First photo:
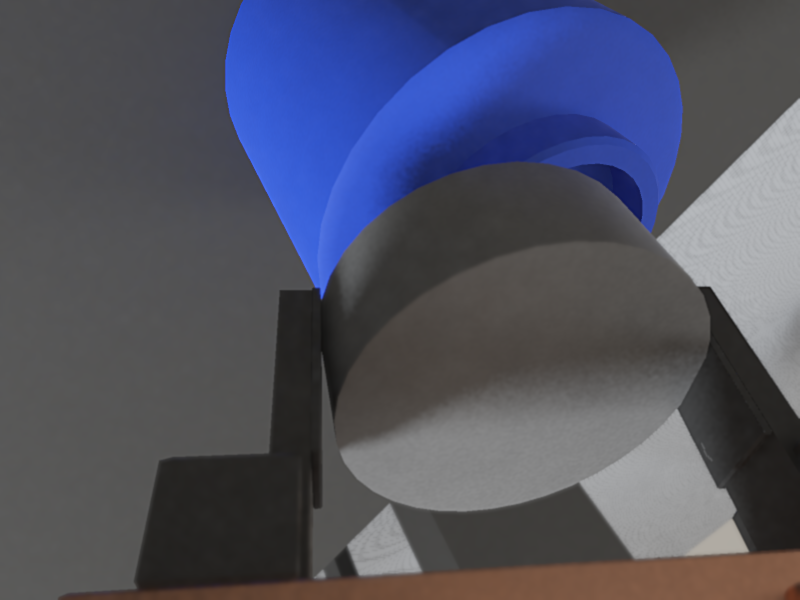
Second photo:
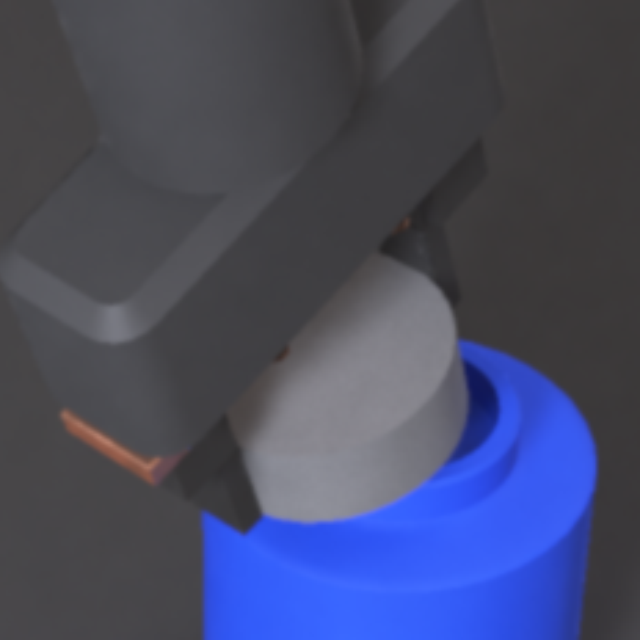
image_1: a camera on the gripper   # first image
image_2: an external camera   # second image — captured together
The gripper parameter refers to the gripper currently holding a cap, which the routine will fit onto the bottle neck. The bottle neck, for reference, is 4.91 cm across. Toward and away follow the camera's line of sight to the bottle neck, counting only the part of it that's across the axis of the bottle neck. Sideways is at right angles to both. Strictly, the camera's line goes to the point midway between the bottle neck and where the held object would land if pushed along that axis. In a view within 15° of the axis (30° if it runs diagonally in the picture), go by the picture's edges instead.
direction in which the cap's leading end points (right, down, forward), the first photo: [-0.20, -0.63, 0.75]
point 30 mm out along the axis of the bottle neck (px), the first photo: [662, 378]
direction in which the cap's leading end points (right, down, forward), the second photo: [0.24, 0.54, 0.81]
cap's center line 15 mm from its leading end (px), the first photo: [514, 377]
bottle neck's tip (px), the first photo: [550, 261]
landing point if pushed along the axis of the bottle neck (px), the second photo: [331, 450]
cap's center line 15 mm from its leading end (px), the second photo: [320, 367]
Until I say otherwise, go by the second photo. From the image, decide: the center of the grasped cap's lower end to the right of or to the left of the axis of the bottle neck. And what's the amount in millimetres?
left, 13.5 mm
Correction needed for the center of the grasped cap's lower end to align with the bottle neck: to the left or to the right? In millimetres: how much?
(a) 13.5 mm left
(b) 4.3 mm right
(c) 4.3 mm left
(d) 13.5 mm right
d
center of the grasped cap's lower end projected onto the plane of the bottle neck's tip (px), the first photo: [459, 279]
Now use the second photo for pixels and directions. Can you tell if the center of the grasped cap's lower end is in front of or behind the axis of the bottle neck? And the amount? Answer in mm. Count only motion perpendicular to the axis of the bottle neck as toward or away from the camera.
in front, 14.0 mm
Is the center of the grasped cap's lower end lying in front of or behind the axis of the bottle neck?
in front
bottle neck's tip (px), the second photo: [400, 406]
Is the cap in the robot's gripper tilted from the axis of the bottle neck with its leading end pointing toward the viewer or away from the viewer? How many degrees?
away, 8°
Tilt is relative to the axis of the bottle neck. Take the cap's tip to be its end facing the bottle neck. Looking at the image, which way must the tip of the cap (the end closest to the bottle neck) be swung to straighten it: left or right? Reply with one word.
left
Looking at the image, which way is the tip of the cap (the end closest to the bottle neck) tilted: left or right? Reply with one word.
right
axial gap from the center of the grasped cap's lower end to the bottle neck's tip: 8.3 mm
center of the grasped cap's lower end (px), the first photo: [483, 310]
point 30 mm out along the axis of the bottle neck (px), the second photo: [406, 287]
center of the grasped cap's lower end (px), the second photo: [332, 418]
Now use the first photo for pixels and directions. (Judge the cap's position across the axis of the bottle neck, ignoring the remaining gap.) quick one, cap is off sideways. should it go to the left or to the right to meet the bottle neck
to the right
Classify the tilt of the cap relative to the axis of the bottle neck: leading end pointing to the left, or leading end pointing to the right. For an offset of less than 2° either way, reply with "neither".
right
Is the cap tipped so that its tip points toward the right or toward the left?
Its tip points toward the right.
